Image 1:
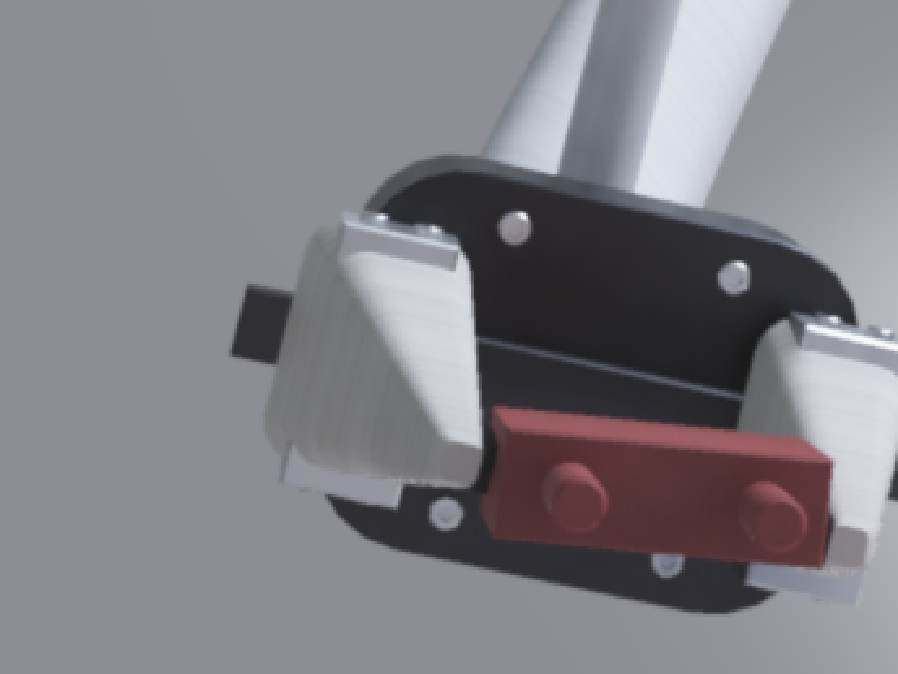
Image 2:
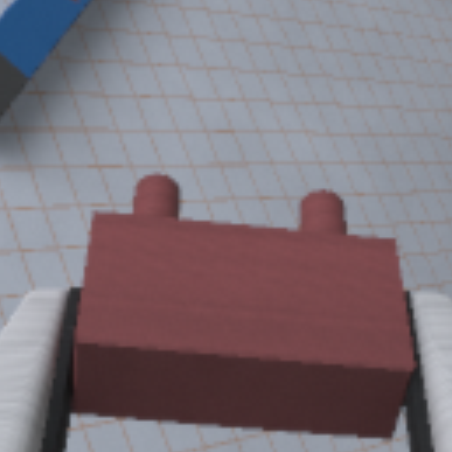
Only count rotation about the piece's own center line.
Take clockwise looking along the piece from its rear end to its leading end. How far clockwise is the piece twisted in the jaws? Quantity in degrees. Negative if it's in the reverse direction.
6

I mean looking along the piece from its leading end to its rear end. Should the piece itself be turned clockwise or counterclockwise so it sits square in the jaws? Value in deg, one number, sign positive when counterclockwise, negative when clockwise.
-6

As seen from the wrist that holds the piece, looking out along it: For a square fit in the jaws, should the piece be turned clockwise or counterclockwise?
counterclockwise

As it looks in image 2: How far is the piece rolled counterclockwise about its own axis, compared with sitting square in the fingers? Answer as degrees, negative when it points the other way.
-6
